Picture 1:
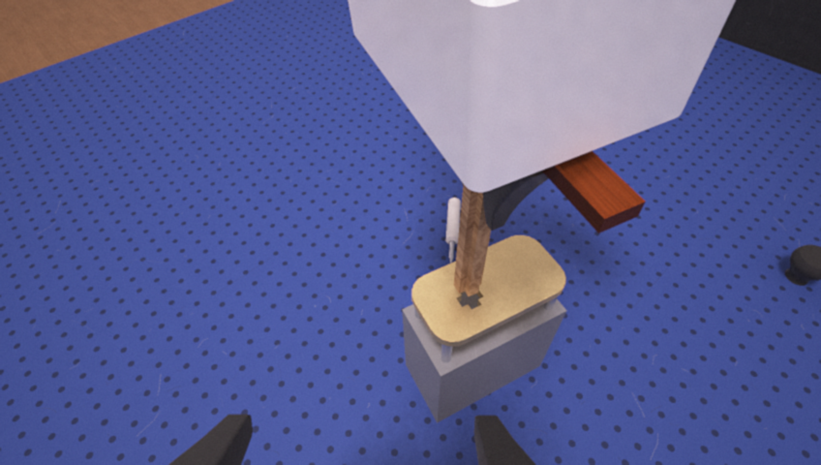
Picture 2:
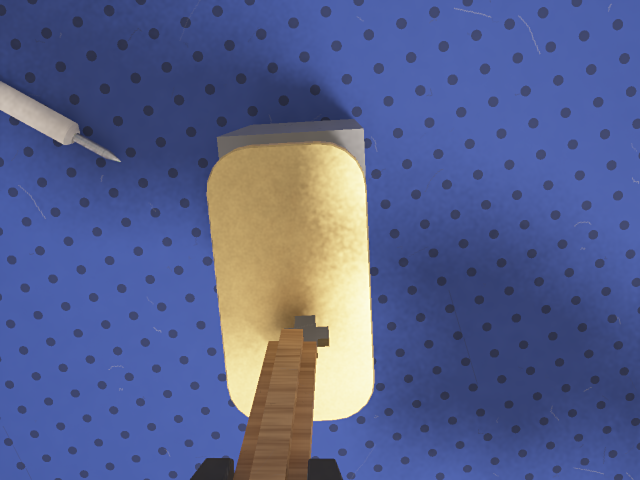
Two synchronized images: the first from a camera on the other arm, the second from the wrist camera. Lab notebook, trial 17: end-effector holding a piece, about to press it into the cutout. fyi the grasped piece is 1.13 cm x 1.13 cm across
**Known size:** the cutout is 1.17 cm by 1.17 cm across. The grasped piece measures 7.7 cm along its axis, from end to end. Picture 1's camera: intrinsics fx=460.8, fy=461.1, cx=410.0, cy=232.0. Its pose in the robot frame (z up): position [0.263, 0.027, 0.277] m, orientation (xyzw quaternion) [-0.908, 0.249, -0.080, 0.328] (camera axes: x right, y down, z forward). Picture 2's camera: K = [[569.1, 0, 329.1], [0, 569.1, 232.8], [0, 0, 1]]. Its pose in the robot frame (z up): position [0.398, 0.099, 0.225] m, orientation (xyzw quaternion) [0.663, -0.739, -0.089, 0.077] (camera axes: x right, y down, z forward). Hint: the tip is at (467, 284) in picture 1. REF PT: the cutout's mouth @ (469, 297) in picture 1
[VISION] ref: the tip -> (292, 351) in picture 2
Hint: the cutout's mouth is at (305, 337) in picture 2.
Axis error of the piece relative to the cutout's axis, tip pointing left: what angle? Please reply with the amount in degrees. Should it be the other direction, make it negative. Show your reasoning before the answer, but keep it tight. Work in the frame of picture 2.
Tip at (292, 351)
30 mm back along its center line: (281, 421)
If it were straight, that would be at (281, 421)
The difference has a component of 0.0 px left
At about 5.37 px/mm, that's 0.0 / 5.37 = 0.0 mm
Its tail end leans asin(0.0 / 30) = 0° that way
So: 0
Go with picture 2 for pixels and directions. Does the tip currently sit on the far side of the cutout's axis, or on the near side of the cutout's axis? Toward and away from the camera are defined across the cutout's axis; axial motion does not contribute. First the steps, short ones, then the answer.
Picture 2: tip at (292, 351), cutout at (305, 337)
Picture 1: tip at (467, 284), cutout at (469, 297)
Let g be the gap along the axis, d the offset away from picture 2's camera, and s the offset to the right in picture 2
s ≈ -2.7 mm
In picture 2 it looks 3.5 mm out along the axis: 0.41 g + 0.91 d + 0.02 s = 3.5
In picture 1 it looks 5.4 mm out along the axis: 0.53 g - 0.41 d - 0.75 s = 5.4
Solving: g = 7.0 mm, d = 0.8 mm
So: Far side
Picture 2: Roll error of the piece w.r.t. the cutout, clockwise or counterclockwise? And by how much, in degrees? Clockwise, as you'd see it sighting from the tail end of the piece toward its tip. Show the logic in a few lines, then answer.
Across its tip, its midline runs from (268, 351) to (316, 351)
Matched to the cutout, that would run from (268, 352) to (316, 349)
So it's rolled about 4° clockwise
So: Clockwise, 4°
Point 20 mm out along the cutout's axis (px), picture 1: (473, 272)
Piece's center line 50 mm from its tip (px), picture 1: (477, 210)
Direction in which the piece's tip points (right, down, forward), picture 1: [0.02, 0.63, 0.77]
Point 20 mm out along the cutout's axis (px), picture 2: (301, 375)
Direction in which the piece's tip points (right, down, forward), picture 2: [0.00, -0.23, 0.97]
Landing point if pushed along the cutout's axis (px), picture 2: (294, 339)
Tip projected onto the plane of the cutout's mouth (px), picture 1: (466, 292)
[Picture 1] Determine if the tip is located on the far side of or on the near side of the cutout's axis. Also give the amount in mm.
Far side, 2.1 mm
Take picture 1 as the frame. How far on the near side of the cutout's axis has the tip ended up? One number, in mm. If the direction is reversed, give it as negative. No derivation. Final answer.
-2.1
